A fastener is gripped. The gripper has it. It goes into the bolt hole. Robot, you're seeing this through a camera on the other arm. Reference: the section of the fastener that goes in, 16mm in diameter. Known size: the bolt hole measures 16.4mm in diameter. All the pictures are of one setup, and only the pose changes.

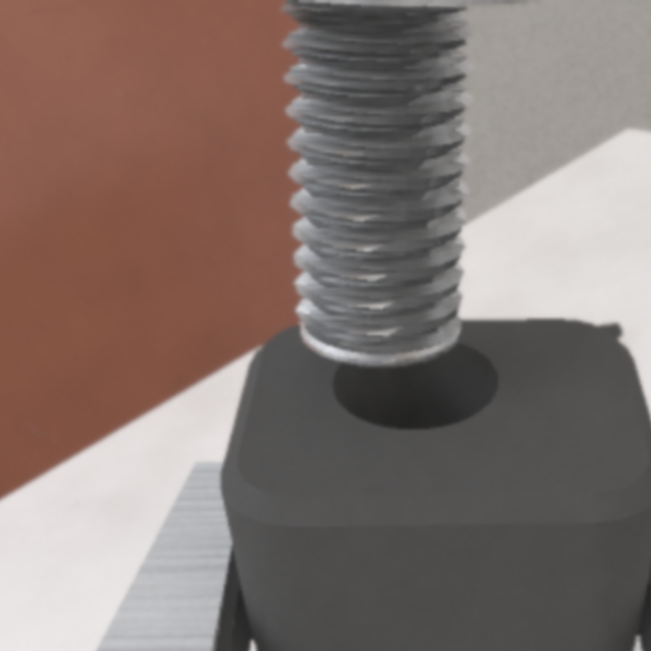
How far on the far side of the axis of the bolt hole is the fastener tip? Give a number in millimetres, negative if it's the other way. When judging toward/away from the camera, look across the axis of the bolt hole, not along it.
2.0
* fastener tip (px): [380, 335]

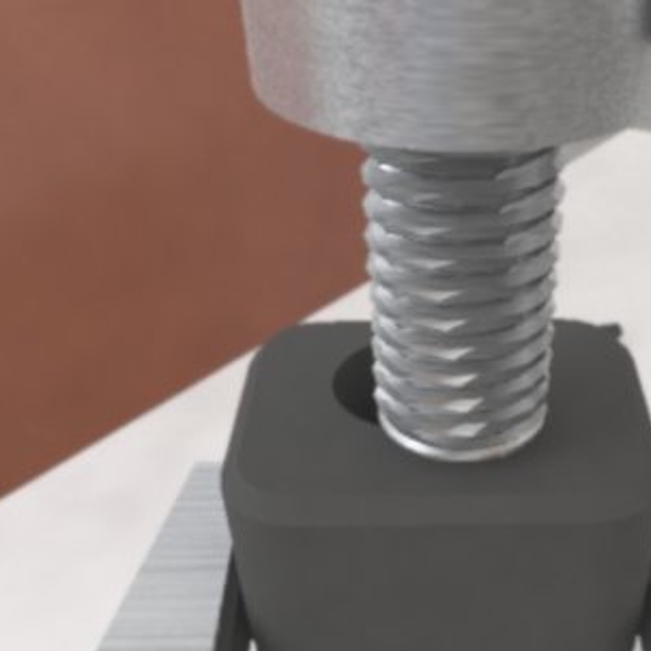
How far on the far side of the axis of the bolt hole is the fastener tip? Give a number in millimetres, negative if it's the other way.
-6.8
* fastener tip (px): [461, 414]

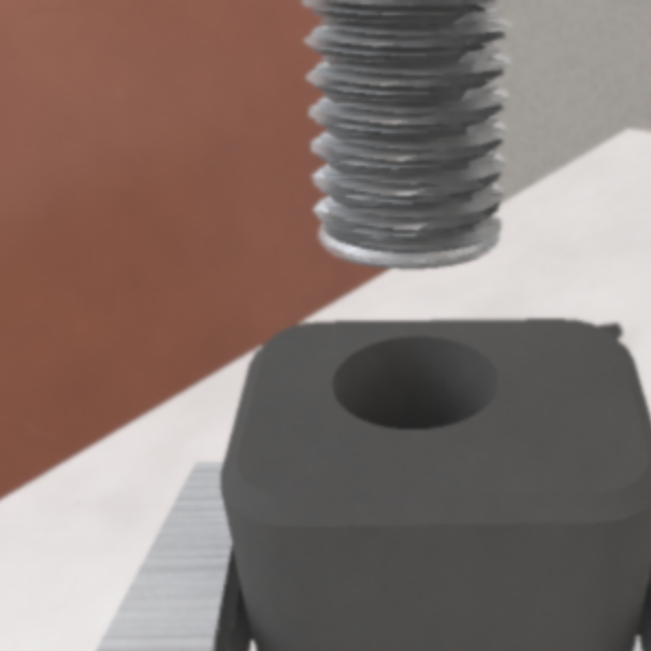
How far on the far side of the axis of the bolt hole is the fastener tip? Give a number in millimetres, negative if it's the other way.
-2.8
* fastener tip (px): [409, 240]

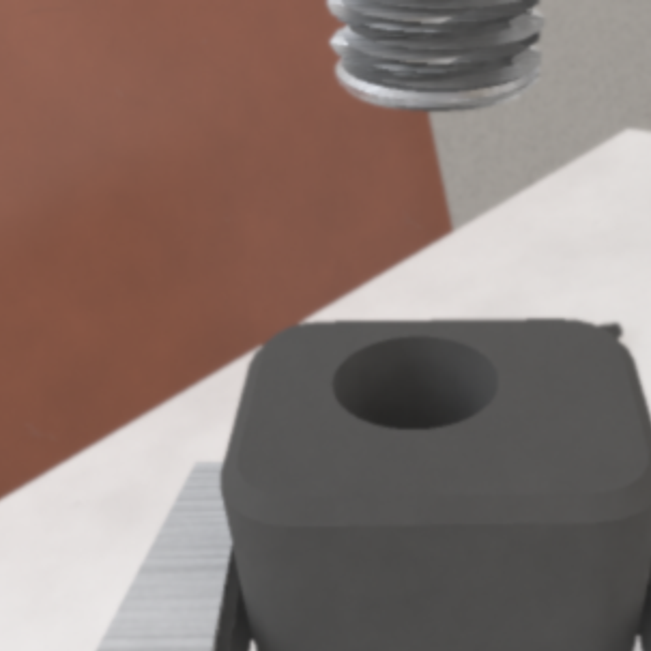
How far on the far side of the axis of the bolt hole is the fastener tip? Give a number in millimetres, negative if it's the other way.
-3.0
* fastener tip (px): [438, 77]

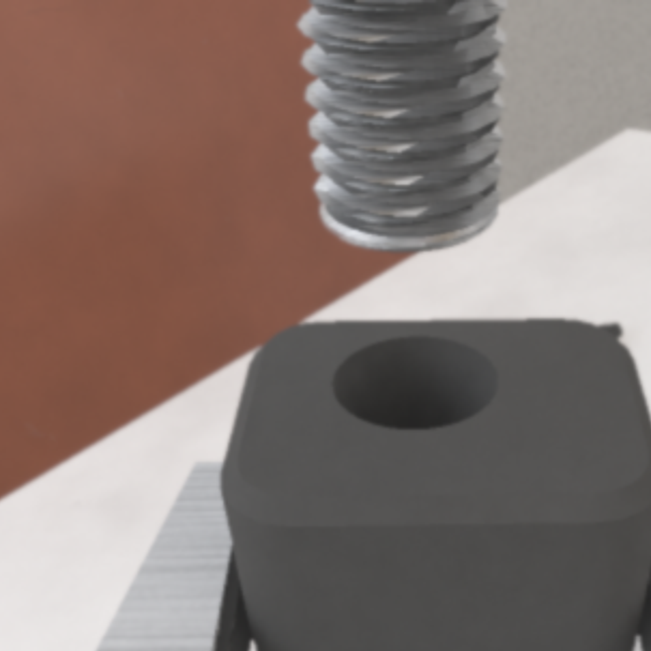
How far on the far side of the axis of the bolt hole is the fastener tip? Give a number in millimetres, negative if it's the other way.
0.0
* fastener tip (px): [409, 214]

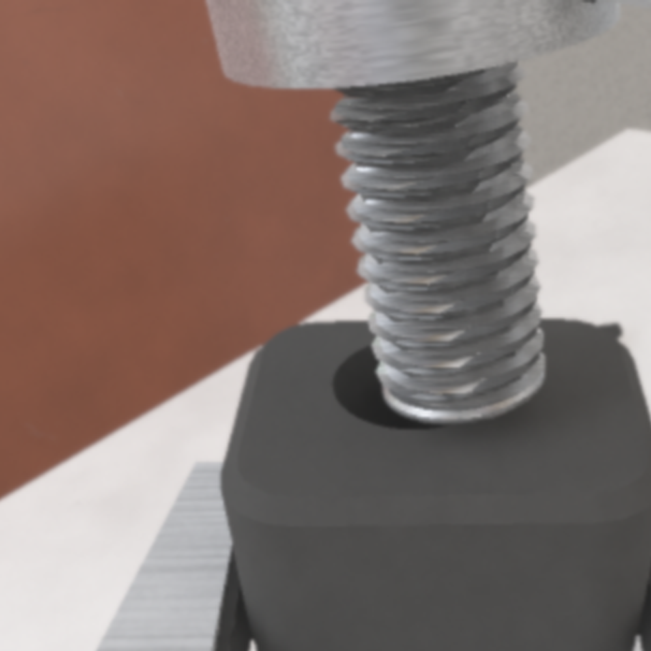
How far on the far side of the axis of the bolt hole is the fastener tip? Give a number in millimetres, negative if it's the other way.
-3.2
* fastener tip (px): [464, 384]

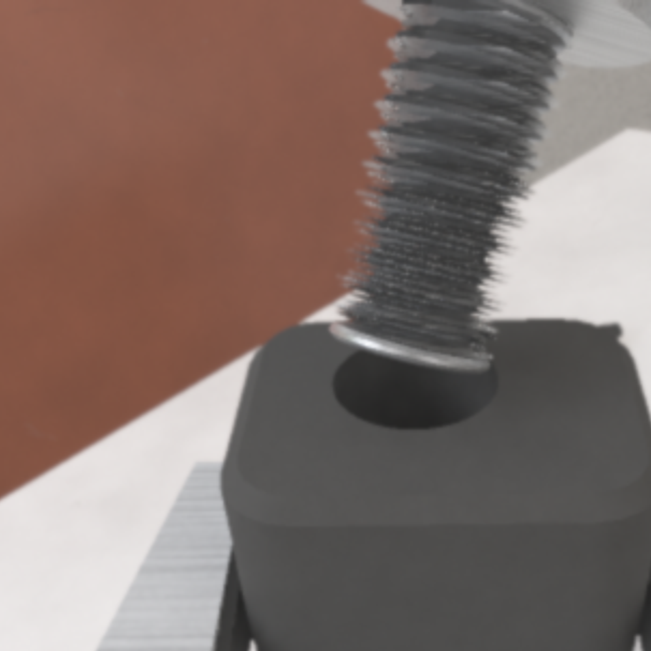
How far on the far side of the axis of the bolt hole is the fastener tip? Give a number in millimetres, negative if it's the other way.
-1.8
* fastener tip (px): [408, 353]

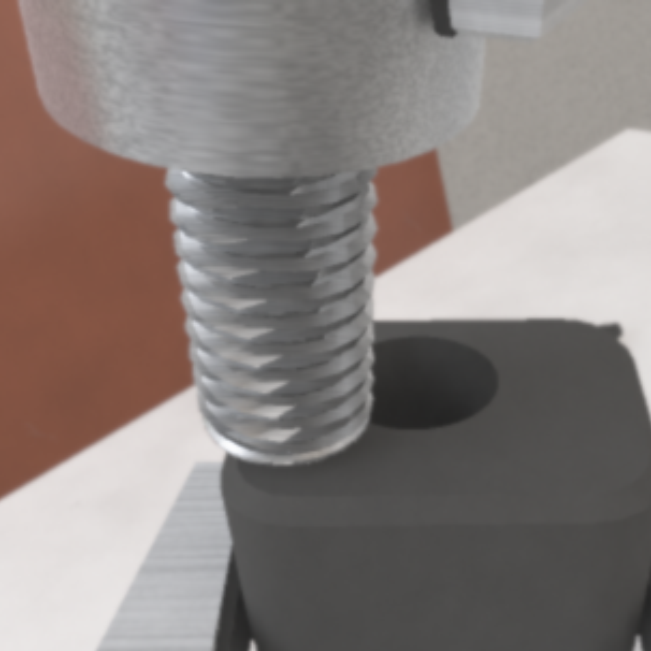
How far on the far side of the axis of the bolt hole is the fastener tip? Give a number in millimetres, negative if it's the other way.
-5.2
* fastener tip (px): [287, 414]
